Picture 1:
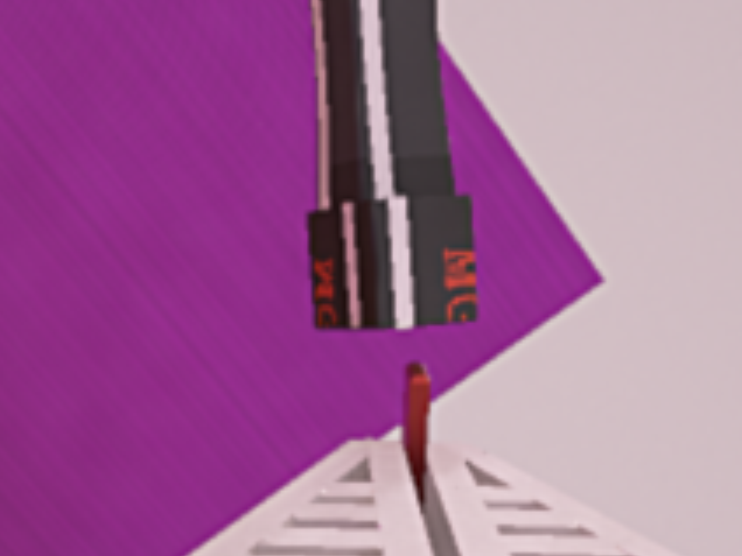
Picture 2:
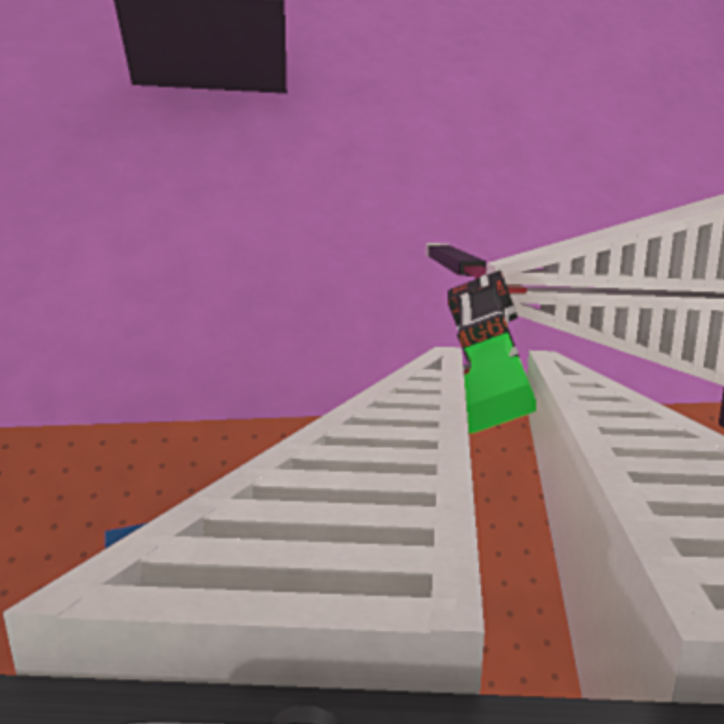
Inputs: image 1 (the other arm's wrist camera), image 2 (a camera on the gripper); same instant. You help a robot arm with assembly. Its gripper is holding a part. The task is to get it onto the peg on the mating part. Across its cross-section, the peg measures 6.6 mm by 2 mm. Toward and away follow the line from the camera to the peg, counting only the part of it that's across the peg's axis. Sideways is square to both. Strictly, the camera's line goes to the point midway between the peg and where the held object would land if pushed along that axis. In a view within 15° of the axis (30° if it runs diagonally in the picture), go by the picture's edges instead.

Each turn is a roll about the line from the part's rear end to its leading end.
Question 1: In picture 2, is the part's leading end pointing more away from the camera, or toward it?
away
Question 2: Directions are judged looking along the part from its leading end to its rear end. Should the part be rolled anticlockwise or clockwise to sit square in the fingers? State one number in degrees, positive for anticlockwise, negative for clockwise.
+23
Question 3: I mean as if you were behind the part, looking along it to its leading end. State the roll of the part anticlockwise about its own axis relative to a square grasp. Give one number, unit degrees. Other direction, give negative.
+23
